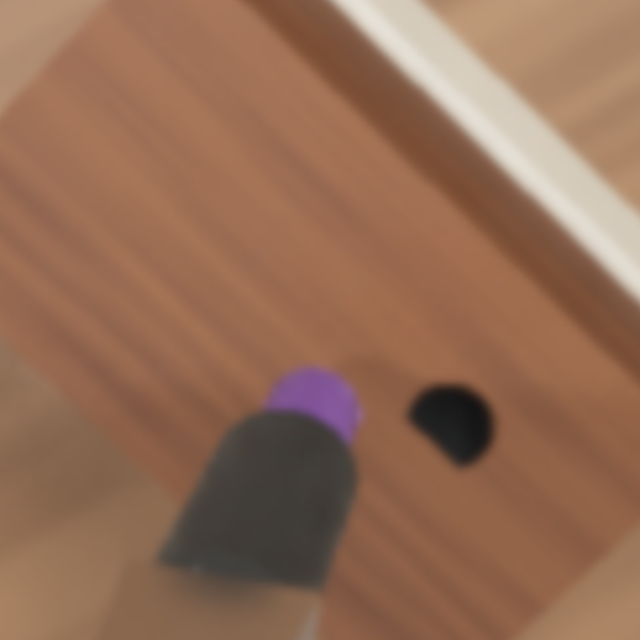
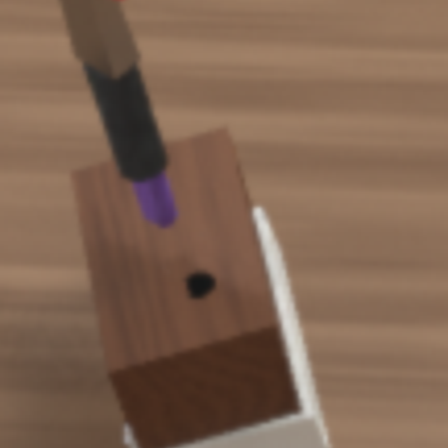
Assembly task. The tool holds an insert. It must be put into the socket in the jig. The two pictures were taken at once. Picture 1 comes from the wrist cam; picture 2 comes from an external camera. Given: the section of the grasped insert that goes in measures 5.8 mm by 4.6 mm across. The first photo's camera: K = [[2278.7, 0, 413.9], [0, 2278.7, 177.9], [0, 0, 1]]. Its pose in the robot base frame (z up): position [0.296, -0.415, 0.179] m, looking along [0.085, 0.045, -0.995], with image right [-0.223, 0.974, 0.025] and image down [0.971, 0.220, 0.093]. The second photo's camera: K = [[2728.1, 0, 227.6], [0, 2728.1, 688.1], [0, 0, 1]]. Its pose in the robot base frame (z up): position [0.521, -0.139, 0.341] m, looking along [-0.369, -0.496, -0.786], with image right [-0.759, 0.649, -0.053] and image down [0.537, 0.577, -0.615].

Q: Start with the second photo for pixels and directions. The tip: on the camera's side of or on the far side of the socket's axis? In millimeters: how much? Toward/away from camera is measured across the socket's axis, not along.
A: Far side, 8.5 mm
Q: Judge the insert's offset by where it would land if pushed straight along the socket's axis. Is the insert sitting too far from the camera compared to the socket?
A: Yes
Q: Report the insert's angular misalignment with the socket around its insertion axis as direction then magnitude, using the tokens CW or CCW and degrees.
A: CCW 35
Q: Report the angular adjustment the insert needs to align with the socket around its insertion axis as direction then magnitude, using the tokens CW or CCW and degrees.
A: CW 35
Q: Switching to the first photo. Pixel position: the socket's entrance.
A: [450, 425]
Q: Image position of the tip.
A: [313, 411]
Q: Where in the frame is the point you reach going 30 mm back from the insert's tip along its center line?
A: [231, 596]
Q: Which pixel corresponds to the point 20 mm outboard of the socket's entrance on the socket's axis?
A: [421, 537]
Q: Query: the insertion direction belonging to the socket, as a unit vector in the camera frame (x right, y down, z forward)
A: [0.10, -0.22, 0.97]
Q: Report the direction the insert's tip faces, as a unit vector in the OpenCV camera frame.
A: [0.09, -0.21, 0.97]
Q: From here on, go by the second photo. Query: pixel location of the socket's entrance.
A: [197, 285]
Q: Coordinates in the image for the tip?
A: [160, 217]
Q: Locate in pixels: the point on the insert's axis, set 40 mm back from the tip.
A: [98, 28]
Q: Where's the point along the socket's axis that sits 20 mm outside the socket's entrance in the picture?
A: [168, 197]
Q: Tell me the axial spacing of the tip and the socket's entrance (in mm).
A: 9.0 mm
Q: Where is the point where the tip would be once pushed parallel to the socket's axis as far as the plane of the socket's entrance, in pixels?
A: [174, 256]
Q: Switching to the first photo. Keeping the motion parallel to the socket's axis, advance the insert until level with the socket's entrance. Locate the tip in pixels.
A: [332, 368]
